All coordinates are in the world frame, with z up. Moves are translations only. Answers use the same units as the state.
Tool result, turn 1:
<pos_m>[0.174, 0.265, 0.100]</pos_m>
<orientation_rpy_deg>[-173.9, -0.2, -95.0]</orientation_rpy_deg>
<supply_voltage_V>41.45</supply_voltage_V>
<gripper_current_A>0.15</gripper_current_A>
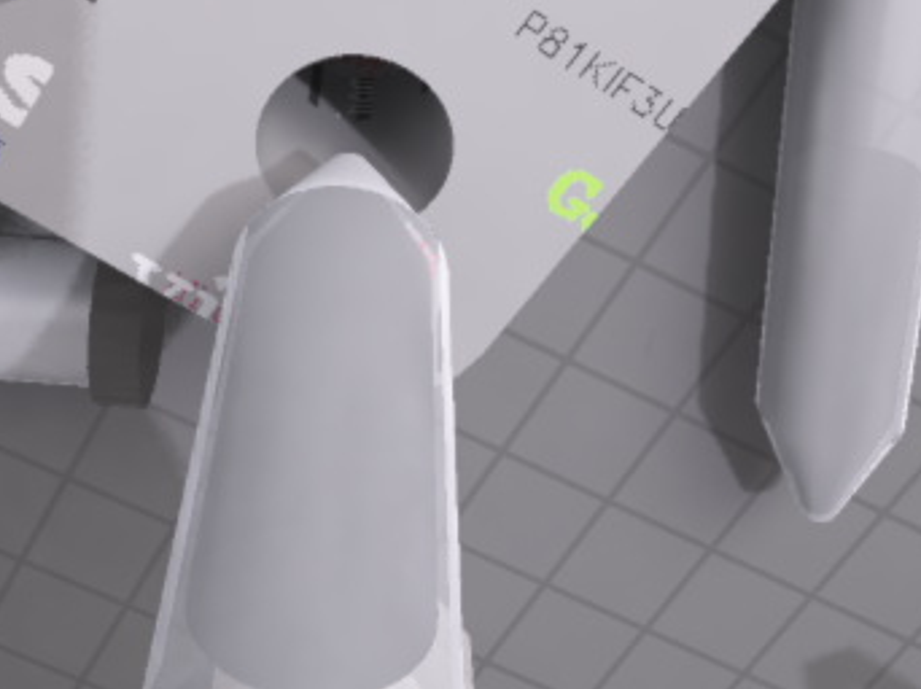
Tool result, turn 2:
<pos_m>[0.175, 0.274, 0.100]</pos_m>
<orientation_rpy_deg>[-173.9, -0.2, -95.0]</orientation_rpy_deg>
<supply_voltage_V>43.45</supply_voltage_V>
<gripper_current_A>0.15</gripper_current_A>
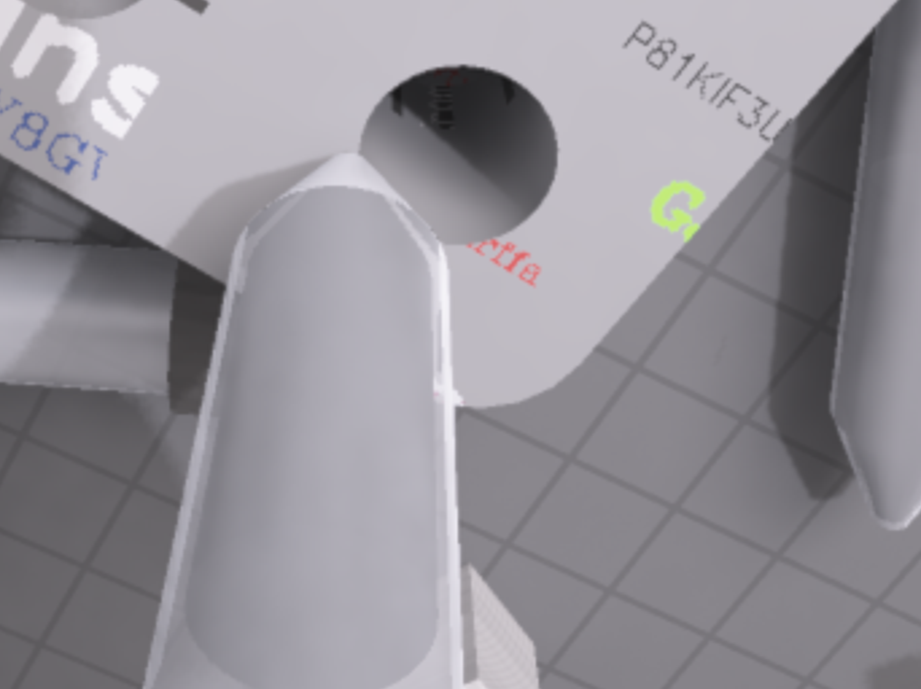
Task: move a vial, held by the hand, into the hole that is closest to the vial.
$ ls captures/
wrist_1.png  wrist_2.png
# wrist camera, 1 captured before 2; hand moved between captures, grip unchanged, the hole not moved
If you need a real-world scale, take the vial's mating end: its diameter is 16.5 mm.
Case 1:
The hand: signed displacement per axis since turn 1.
[0.001, 0.009, 0.000]
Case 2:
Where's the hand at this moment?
[0.175, 0.274, 0.100]
